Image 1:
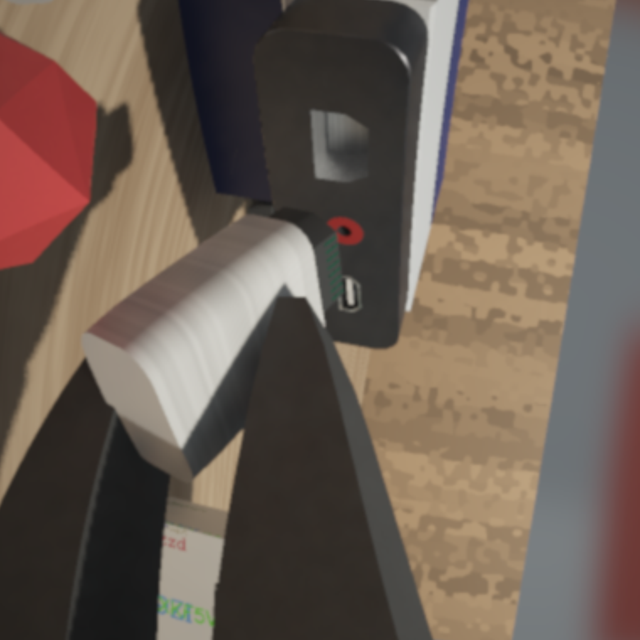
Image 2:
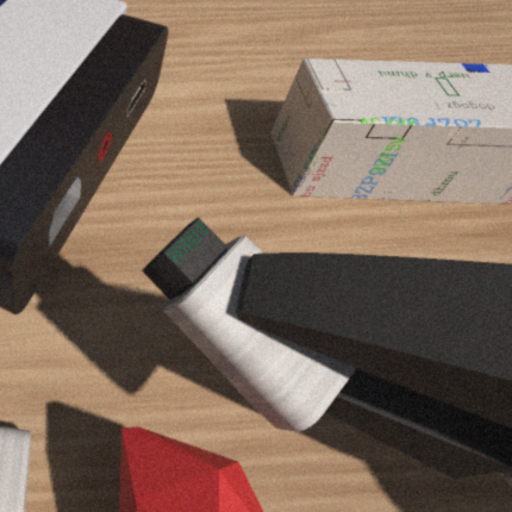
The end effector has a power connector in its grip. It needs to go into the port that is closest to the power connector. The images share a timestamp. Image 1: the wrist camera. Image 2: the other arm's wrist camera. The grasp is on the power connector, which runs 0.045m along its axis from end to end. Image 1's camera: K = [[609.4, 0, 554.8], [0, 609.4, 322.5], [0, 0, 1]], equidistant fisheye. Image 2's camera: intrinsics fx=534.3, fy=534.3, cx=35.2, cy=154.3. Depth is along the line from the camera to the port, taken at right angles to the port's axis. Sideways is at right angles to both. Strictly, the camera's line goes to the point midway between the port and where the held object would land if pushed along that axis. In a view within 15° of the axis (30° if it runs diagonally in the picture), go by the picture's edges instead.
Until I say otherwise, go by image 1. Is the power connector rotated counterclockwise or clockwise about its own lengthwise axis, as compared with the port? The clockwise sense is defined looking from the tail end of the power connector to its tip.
counterclockwise
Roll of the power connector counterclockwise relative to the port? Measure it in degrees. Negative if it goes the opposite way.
11.8
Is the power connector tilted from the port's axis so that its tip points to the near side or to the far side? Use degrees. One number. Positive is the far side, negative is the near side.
9.2
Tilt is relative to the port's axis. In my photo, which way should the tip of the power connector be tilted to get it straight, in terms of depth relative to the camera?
Toward the camera
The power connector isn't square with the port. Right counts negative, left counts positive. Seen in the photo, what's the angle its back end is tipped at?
23.2°
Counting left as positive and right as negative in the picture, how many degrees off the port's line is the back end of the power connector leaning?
23.2°
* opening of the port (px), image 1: [340, 149]
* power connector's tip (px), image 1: [315, 256]
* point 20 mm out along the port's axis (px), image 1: [310, 216]
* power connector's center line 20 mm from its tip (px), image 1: [243, 315]
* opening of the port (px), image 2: [65, 207]
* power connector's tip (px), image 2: [172, 241]
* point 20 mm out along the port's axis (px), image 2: [136, 238]
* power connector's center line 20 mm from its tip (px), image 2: [234, 304]
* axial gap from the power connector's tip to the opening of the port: 28.4 mm
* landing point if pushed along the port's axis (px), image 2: [67, 197]
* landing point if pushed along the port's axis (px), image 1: [356, 154]
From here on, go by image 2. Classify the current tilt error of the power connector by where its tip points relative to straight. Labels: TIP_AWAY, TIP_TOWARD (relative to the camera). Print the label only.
TIP_TOWARD
